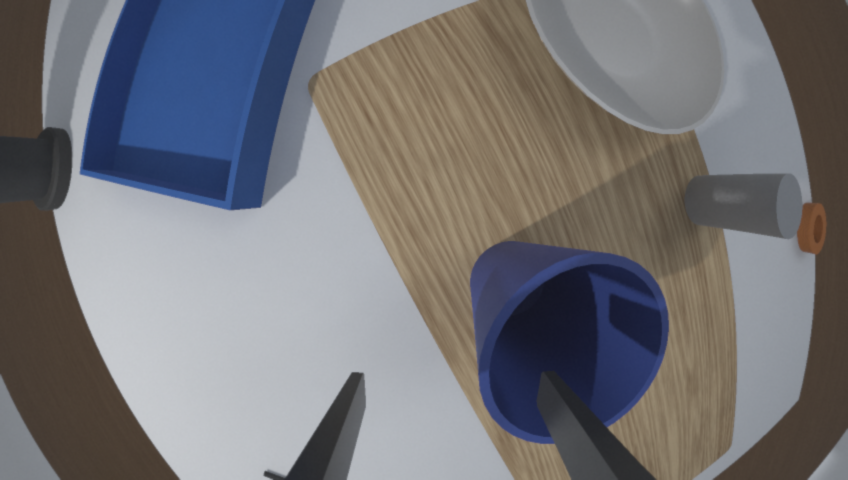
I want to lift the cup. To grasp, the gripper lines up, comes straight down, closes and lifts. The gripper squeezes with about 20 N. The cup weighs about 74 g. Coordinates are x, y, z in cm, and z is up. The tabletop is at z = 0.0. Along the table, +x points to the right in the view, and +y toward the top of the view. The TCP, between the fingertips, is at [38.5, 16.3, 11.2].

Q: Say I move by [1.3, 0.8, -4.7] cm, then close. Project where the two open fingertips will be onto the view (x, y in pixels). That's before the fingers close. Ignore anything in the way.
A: [410, 317] and [536, 316]

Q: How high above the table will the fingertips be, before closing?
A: 6.5 cm

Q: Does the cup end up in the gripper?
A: Yes.
